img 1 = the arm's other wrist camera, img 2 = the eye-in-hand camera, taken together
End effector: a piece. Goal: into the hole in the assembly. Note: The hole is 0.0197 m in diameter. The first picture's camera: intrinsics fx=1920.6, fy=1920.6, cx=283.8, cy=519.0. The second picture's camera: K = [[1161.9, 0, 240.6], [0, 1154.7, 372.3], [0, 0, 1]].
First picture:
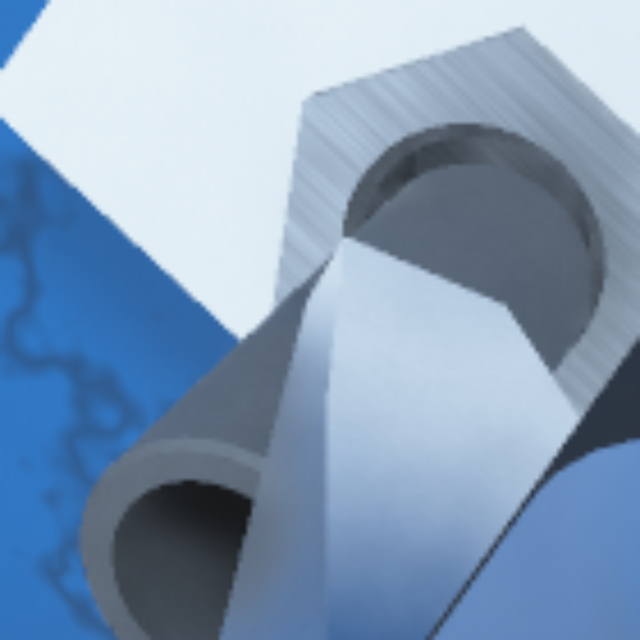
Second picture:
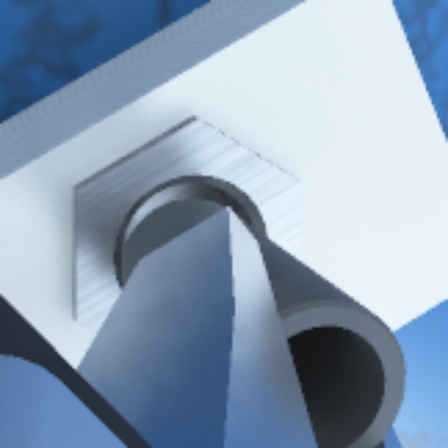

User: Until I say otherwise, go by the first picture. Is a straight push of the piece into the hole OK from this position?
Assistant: No. Swing the piece's back end 3 degrees to the right and 3 degrees toward the top of the picture, pivoting on its tip. Move the piece 1.4 mm to the left and 0.7 mm toward the top of the picture. Then push it straight in.
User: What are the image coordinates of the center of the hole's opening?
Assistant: [470, 257]
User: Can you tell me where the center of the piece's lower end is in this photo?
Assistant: [479, 275]
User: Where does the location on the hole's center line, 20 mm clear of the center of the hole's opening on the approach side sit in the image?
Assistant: [397, 342]
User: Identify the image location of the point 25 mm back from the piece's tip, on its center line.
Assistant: [369, 403]
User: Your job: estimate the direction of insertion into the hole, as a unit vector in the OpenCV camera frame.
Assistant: [0.35, -0.43, 0.83]
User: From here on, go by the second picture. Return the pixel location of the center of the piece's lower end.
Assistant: [188, 265]
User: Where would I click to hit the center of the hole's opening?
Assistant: [192, 253]
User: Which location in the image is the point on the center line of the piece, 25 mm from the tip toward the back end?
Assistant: [241, 317]
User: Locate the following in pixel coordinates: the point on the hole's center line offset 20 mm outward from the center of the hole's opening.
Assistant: [237, 300]
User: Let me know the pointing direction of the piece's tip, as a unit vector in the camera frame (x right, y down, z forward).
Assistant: [-0.29, -0.33, 0.90]
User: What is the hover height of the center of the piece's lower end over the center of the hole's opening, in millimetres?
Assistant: 2.2
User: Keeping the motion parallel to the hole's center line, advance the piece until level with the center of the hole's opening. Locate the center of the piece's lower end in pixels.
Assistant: [184, 261]
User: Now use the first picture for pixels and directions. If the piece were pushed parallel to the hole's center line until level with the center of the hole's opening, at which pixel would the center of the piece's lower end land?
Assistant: [486, 267]
